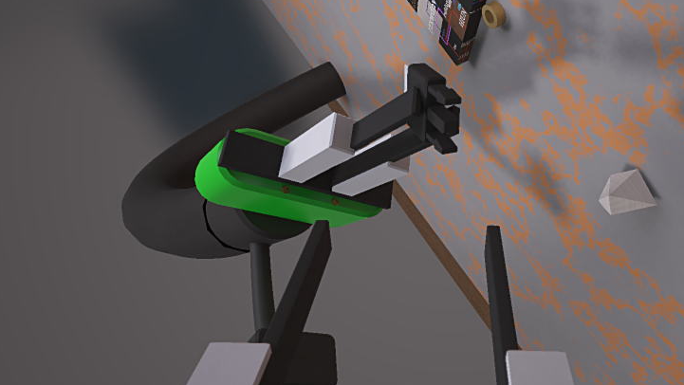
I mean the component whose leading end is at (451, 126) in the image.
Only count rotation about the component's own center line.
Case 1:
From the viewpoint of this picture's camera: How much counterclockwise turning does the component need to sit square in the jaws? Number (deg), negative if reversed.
-29.0
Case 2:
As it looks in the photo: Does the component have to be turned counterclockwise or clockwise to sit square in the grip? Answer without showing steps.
Clockwise
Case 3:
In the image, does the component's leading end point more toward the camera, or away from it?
Toward
